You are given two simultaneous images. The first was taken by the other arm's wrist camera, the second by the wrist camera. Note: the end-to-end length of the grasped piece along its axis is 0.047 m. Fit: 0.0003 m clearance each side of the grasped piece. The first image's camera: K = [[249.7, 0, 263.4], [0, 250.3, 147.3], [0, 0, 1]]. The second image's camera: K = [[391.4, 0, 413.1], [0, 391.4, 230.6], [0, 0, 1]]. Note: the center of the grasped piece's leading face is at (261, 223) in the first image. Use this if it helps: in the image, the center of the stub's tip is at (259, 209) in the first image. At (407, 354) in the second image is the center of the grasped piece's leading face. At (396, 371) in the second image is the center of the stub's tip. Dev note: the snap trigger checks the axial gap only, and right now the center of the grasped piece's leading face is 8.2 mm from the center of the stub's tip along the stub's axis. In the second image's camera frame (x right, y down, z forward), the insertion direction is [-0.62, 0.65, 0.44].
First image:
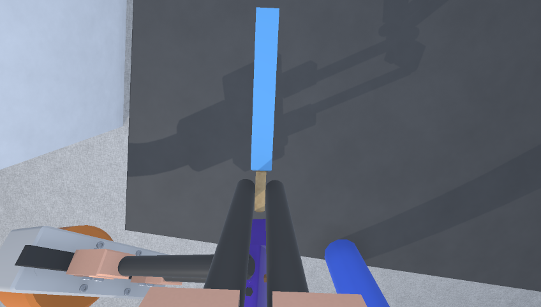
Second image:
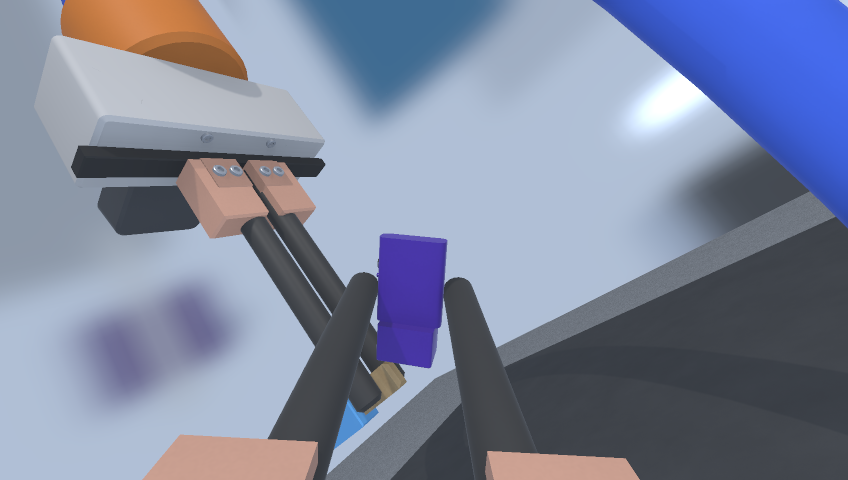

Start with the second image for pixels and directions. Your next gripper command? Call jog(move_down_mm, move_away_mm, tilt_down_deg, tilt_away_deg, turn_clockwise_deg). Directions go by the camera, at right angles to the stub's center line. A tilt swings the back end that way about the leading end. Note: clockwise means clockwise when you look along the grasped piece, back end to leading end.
jog(2.3, -1.4, 41, 2, 18)
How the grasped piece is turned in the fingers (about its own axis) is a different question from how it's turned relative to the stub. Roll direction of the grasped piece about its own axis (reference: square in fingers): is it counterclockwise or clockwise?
Clockwise
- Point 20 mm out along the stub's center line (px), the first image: (258, 240)
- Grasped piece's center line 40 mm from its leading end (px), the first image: (255, 302)
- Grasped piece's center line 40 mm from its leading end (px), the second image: (412, 255)
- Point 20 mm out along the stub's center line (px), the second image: (428, 344)
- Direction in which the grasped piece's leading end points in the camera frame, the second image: [-0.05, 0.98, 0.20]
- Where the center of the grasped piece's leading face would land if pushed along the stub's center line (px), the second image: (394, 364)
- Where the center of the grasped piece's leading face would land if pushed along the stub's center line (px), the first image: (261, 211)
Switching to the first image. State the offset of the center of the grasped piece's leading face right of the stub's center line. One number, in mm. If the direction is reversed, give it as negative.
1
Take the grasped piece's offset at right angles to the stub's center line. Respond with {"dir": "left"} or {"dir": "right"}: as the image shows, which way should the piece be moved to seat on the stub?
{"dir": "left"}
